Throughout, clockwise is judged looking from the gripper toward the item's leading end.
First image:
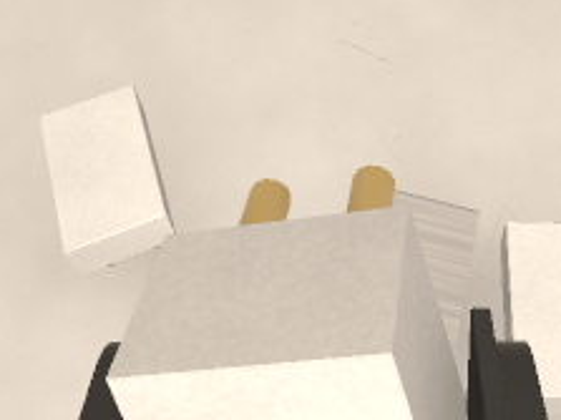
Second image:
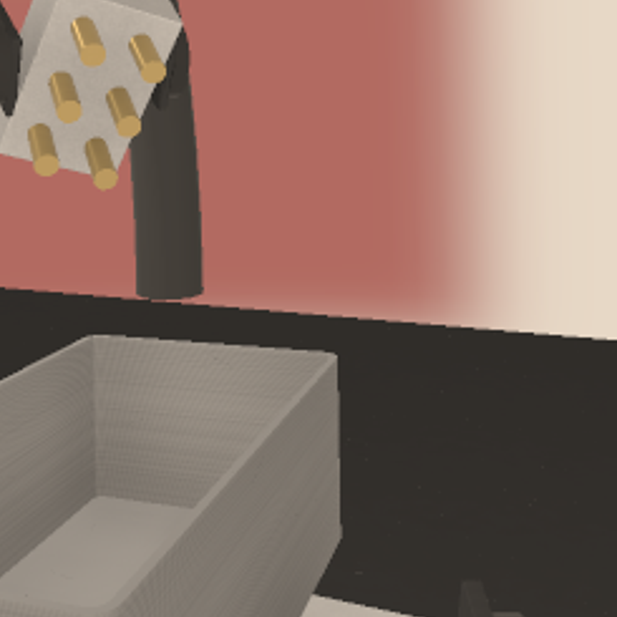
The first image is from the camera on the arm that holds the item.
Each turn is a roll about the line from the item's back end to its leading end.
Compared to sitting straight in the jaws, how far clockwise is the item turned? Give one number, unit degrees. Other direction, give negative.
-14

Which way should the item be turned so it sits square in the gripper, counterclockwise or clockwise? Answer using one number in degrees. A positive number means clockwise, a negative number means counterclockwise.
+14
